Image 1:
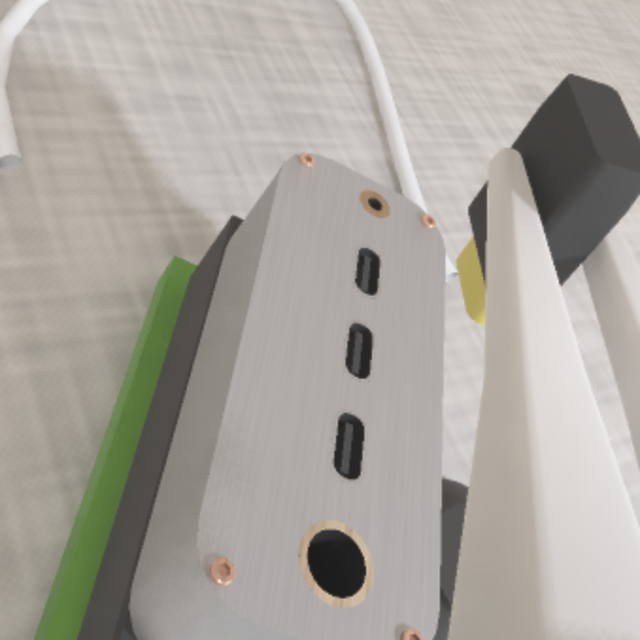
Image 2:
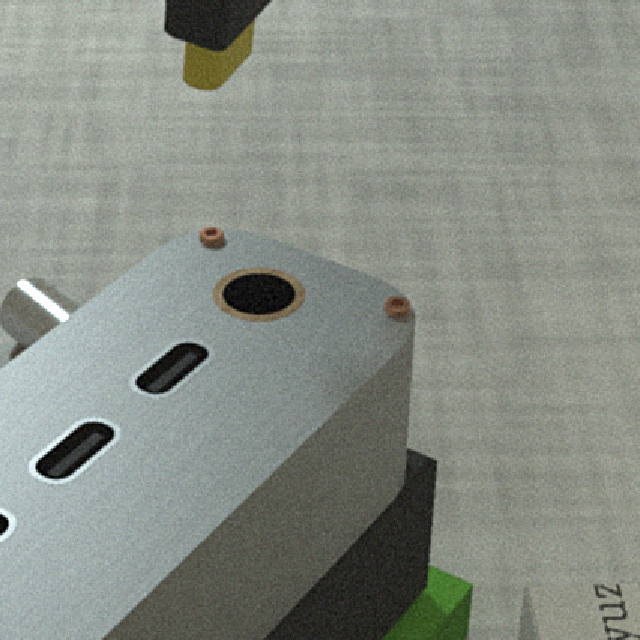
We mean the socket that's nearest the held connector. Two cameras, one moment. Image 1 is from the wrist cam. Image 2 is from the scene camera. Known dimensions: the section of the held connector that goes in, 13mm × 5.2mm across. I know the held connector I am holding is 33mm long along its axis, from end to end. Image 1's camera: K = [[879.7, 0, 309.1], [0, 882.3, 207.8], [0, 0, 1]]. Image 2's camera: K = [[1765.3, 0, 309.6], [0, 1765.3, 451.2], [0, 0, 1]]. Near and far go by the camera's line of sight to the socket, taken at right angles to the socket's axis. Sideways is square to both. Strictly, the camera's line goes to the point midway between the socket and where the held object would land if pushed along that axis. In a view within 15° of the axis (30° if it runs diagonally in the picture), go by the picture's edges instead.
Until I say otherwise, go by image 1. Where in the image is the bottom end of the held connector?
x=475, y=290

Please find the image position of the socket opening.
x=349, y=445

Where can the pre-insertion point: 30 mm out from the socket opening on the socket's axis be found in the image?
x=441, y=364

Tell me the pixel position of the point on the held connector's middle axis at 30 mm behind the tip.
x=594, y=141

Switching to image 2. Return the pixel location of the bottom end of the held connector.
x=217, y=65

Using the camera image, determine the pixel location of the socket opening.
x=172, y=367

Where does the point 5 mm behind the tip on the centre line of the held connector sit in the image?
x=220, y=30

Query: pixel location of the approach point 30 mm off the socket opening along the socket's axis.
x=164, y=189

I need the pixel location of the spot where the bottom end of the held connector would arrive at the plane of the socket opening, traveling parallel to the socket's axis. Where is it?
x=223, y=376

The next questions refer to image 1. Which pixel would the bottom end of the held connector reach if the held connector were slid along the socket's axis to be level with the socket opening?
x=313, y=442

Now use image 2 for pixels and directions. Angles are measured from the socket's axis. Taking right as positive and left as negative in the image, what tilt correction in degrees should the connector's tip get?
6°

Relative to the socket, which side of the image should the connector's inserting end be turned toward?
Right

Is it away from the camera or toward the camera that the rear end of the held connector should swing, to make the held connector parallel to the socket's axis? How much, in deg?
Away, 5°

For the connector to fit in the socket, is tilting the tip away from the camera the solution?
No

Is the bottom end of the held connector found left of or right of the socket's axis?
Right

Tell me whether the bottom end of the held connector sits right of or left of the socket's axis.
Right

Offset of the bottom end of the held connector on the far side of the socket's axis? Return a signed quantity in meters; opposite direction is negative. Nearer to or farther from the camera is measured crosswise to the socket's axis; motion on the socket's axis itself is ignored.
-0.002

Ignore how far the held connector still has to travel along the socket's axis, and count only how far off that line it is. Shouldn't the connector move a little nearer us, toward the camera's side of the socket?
No

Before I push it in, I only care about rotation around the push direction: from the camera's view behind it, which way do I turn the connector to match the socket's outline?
Clockwise
